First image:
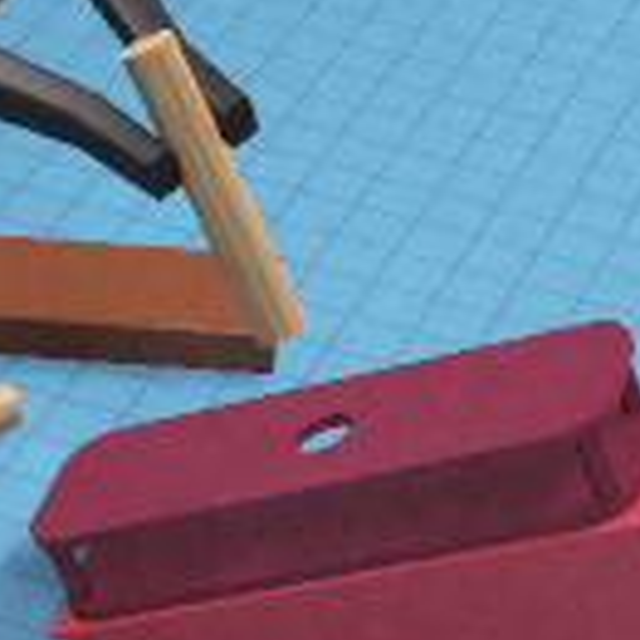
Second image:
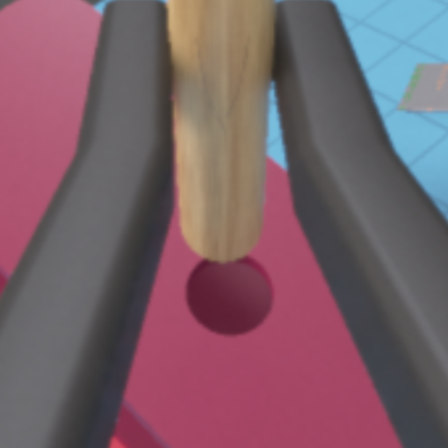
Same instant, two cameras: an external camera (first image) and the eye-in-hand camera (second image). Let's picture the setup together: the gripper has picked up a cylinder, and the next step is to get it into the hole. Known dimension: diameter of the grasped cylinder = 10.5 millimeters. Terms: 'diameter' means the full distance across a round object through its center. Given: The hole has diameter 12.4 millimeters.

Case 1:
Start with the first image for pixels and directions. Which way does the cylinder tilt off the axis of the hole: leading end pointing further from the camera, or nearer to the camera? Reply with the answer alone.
Nearer
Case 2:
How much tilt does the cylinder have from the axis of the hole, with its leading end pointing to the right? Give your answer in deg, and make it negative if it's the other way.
1.5
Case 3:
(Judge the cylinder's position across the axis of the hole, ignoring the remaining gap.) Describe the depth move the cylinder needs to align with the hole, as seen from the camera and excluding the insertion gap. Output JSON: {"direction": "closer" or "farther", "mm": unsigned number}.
{"direction": "closer", "mm": 1.5}
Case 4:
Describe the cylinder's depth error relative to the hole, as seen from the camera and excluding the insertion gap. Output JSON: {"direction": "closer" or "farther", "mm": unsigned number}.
{"direction": "farther", "mm": 1.5}
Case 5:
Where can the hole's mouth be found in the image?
(321, 432)
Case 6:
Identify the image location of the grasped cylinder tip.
(281, 332)
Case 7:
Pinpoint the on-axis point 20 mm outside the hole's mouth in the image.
(283, 346)
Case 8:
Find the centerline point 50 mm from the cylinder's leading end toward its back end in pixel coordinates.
(171, 98)
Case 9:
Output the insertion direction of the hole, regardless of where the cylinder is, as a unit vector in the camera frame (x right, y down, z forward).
[0.41, 0.77, 0.48]
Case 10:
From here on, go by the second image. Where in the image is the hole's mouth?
(229, 292)
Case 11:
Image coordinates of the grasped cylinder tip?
(221, 221)
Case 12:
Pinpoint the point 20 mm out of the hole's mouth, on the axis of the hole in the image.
(230, 221)
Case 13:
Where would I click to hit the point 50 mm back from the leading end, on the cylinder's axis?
(221, 11)
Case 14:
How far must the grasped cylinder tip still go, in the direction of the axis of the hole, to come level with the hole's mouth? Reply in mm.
22.2 mm
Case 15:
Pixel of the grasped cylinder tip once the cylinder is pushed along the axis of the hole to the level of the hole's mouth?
(221, 300)
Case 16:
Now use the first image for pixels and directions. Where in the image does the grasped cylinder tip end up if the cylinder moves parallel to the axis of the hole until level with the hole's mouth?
(323, 428)
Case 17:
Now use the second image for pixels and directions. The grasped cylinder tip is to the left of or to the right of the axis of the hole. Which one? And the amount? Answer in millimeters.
Left, 1.1 mm
